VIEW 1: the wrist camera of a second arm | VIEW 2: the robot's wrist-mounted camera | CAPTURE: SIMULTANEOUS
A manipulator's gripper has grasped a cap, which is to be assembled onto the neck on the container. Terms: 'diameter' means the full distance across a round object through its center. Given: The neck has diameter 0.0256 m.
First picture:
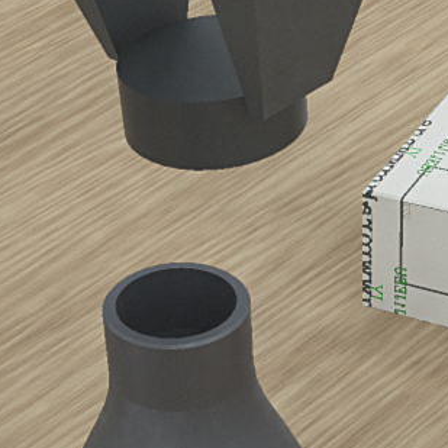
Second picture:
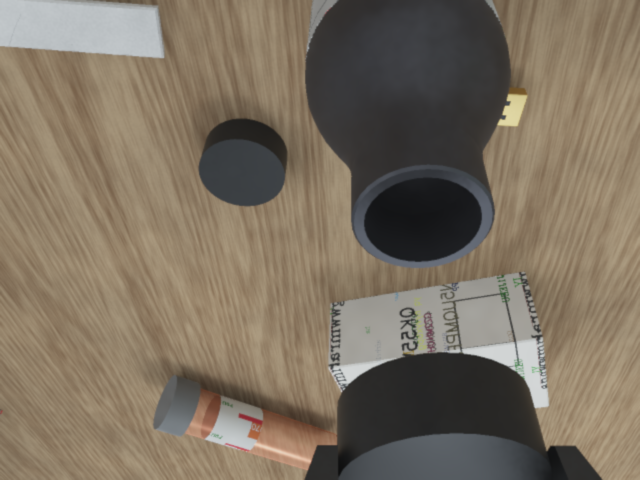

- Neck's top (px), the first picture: (175, 302)
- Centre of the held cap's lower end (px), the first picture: (215, 124)
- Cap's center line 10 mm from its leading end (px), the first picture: (210, 70)
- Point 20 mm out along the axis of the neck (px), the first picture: (168, 203)
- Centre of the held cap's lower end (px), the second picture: (432, 406)
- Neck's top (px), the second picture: (422, 222)
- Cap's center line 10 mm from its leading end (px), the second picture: (440, 468)
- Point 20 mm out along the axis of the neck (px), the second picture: (432, 311)
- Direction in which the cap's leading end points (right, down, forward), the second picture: [0.01, -0.69, 0.72]
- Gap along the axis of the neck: 29.4 mm
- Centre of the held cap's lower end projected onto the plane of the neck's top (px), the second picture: (418, 267)
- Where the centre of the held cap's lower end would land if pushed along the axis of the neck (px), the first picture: (224, 270)

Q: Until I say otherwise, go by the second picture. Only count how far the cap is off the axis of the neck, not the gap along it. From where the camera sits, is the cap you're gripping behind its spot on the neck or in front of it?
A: Behind

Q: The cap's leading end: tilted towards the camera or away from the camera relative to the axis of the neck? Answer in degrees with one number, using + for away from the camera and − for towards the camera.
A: 1

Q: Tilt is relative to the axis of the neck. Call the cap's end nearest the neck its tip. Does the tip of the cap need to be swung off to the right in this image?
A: Yes.

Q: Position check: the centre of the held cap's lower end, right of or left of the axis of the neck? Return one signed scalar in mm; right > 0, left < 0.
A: -1.7

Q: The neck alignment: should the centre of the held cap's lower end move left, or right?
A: Right
